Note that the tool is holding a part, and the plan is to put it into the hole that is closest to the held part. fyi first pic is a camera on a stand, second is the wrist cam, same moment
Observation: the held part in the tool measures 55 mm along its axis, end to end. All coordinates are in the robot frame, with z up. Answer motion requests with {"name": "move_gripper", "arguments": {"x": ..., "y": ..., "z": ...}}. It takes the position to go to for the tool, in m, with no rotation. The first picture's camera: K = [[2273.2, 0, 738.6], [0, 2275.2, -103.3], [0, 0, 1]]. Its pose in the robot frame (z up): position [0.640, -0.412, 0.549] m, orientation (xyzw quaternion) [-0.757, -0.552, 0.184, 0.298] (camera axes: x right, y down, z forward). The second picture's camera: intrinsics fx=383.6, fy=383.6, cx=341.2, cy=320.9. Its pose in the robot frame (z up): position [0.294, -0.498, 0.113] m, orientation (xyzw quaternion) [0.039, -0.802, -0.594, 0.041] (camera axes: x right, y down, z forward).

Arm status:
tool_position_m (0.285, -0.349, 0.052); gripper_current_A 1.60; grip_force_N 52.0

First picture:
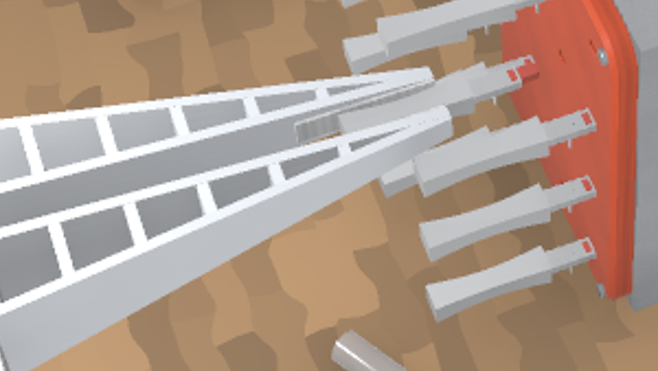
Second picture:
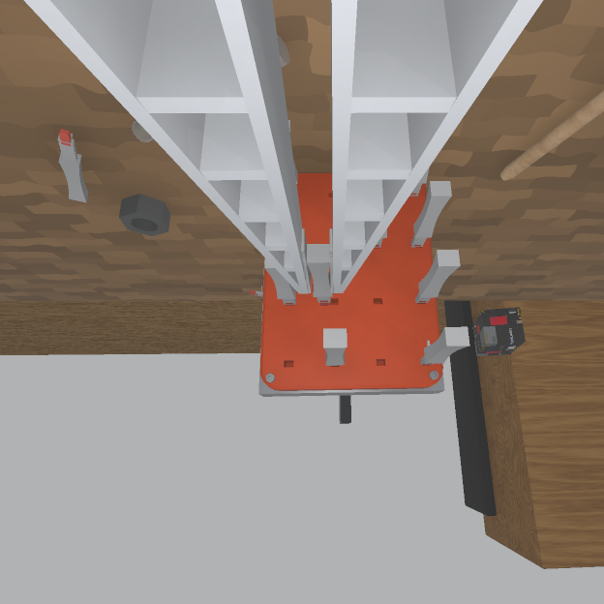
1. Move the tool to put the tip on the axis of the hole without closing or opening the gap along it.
{"name": "move_gripper", "arguments": {"x": 0.280, "y": -0.349, "z": 0.048}}
